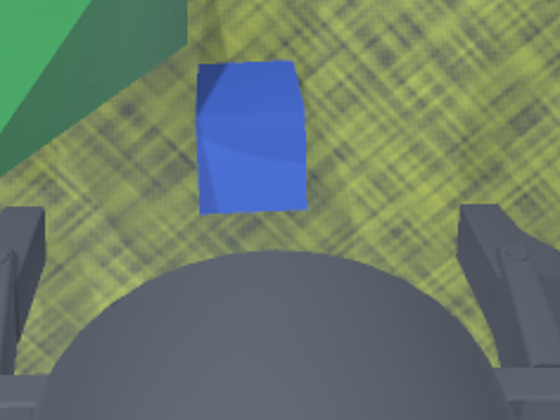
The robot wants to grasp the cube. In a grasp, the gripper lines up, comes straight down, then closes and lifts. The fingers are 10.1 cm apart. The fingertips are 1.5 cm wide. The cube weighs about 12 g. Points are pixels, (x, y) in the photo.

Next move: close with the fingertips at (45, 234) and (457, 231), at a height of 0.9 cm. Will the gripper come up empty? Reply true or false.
true
